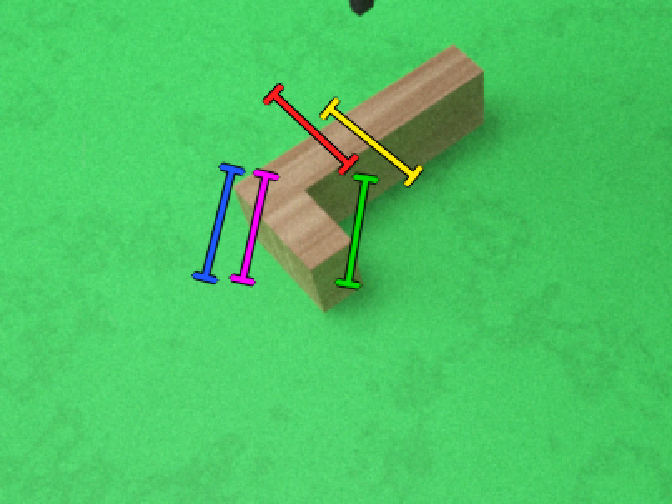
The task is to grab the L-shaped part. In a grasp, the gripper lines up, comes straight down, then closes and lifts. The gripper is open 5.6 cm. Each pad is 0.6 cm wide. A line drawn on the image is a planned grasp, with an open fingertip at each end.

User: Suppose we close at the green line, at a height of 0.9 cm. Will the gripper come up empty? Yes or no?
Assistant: Yes
